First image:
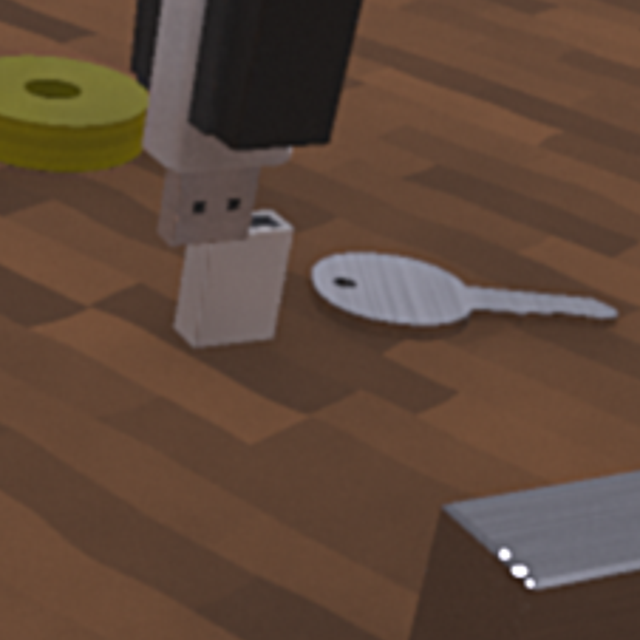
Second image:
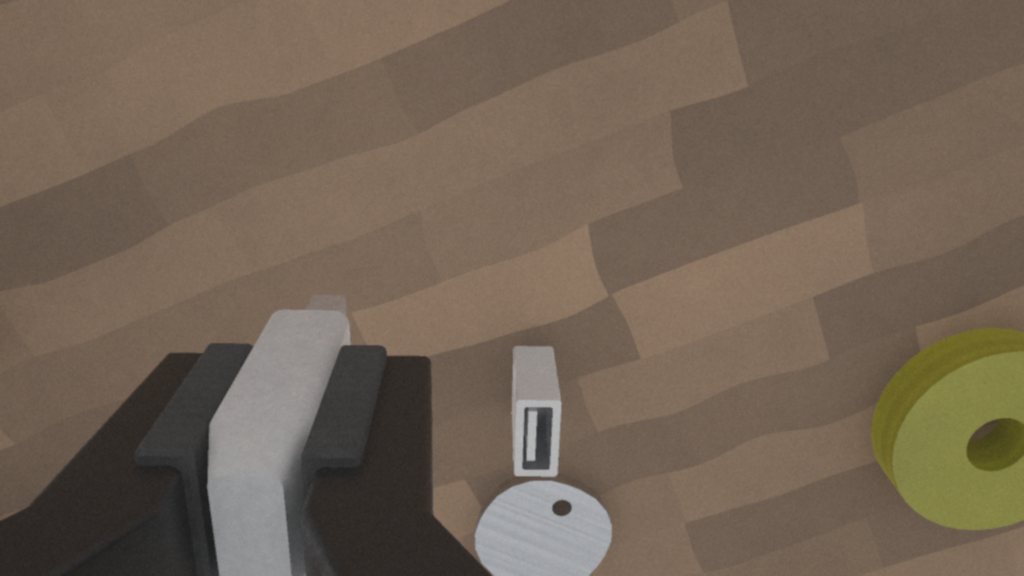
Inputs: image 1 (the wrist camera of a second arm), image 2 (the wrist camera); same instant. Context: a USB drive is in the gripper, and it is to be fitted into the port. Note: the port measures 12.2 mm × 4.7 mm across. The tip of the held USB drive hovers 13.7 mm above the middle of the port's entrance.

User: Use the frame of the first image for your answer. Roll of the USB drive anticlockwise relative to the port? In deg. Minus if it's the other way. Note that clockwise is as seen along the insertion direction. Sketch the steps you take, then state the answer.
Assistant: Across its tip, its midline runs from (163, 241) to (240, 233)
Matched to the port, that would run from (163, 241) to (240, 233)
So it's rolled about 0°
Answer: 0

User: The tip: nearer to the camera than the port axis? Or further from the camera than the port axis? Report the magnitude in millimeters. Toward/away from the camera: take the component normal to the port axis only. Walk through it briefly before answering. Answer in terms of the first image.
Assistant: The first image: tip at (202, 237), port at (242, 223)
The second image: tip at (331, 334), port at (537, 439)
Let g be the gap along the axis, d the offset away from the first image's camera, and s the offset to the right in the first image
s ≈ -5.4 mm
In the first image it looks -2.7 mm out along the axis: 0.92 g + 0.39 d = -2.7
In the second image it looks -27.0 mm across the axis (right is positive): 0.78 d - 0.63 s = -27.0
Solving: g = 13.6 mm, d = -39.0 mm
Answer: 39.0 mm nearer
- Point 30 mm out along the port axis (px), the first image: (273, 41)
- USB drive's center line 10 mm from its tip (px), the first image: (213, 169)
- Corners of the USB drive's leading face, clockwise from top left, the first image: (156, 234), (232, 227), (248, 240), (171, 248)
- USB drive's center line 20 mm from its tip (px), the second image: (301, 409)
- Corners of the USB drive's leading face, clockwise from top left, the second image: (312, 294), (345, 294), (349, 372), (317, 372)
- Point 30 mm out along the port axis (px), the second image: (548, 563)
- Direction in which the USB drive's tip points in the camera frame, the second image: [-0.02, -0.39, 0.92]
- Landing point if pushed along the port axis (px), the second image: (347, 294)
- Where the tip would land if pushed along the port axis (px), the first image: (188, 326)
